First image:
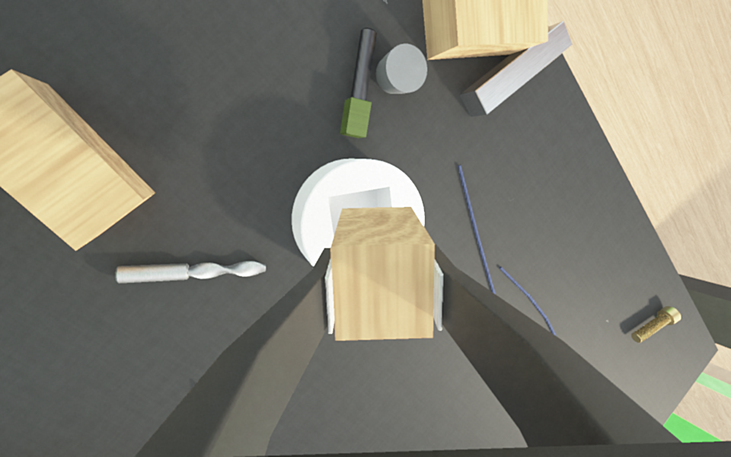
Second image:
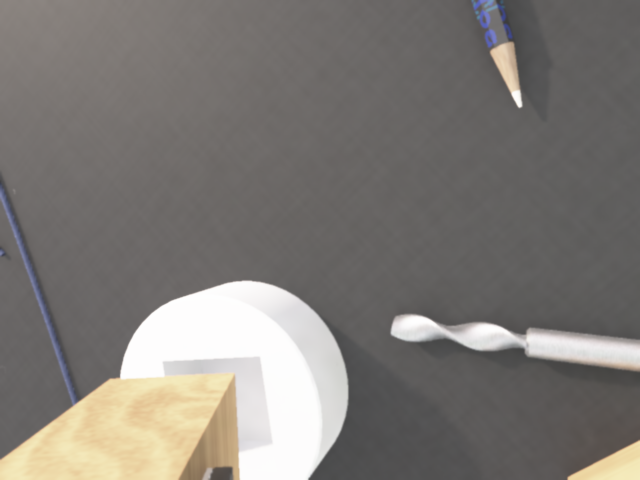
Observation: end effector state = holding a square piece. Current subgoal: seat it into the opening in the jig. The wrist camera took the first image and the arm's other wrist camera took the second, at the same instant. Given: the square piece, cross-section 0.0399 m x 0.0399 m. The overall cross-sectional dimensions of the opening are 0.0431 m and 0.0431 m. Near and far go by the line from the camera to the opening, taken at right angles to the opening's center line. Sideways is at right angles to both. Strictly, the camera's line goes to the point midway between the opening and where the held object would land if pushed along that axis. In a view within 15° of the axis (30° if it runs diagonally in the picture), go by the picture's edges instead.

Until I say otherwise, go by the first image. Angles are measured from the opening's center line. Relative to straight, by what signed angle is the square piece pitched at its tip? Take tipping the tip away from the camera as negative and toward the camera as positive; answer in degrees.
-17°
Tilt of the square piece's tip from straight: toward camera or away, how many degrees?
Away, 17°
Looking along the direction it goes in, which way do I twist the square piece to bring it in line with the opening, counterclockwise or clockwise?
Twist it 5° counterclockwise.
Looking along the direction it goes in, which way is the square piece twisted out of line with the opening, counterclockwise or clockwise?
It's twisted 5° clockwise out of line.
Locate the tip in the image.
[377, 240]
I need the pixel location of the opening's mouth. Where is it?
[363, 223]
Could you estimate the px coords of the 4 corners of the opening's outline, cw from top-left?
[327, 196], [389, 186], [396, 247], [337, 261]
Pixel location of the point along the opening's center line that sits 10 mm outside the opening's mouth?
[369, 226]
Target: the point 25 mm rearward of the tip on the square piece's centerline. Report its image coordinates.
[378, 254]
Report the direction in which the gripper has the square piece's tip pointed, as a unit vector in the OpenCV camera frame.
[-0.01, -0.25, 0.97]
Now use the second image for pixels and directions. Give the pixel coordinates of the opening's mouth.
[217, 414]
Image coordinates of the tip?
[176, 437]
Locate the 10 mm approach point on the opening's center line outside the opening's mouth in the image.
[203, 425]
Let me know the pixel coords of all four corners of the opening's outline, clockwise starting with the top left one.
[161, 360], [260, 355], [277, 471], [178, 468]
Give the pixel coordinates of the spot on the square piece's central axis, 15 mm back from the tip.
[163, 457]
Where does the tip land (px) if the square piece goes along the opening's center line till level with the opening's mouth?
[223, 402]
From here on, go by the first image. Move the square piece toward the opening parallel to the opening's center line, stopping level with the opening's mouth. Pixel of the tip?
[359, 231]
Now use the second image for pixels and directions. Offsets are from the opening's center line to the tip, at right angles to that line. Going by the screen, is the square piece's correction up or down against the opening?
The correction is down on the screen.
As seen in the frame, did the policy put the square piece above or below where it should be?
Above
